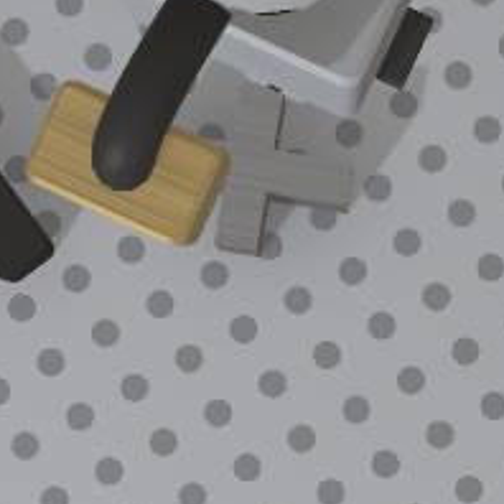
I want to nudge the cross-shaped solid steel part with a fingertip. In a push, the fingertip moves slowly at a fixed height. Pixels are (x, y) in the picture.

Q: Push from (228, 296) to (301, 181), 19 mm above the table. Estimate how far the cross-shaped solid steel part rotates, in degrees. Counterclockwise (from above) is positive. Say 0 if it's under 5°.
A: 26
